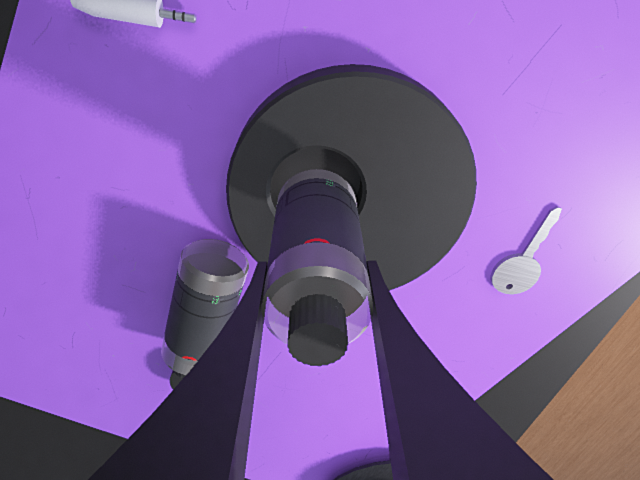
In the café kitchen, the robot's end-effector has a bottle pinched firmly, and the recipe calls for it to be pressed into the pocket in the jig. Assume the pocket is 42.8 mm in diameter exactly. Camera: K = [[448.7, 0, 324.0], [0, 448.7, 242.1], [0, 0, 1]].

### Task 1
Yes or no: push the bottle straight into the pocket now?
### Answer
Yes. It's lined up and straight, so push it straight in.
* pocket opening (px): (316, 193)
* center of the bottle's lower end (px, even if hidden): (316, 203)
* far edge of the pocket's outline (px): (316, 233)
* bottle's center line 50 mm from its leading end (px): (317, 272)
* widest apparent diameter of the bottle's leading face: 68 px
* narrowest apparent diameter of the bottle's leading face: 61 px
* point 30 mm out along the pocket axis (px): (316, 227)
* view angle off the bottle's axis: 27.7°
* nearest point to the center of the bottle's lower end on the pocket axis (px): (316, 207)
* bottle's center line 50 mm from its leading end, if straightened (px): (317, 272)
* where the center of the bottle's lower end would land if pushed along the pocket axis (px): (316, 190)
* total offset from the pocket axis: 2 mm
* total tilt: 0.0°
